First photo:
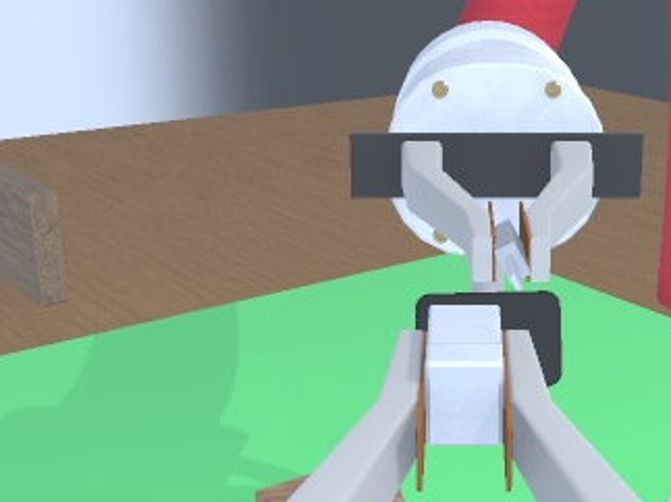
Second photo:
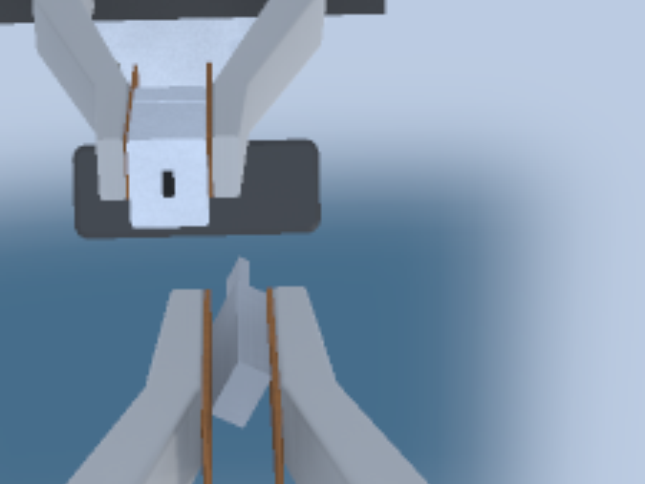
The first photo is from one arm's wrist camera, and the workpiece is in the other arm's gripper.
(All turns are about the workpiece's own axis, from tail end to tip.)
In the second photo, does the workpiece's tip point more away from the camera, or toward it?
Away
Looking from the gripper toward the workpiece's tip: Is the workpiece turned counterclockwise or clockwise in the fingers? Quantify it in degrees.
28° clockwise
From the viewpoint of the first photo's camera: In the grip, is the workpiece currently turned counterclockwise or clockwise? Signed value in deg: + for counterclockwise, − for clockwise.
+28
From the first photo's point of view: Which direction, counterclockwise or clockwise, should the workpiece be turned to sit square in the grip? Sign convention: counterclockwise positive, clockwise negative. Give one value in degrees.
-28
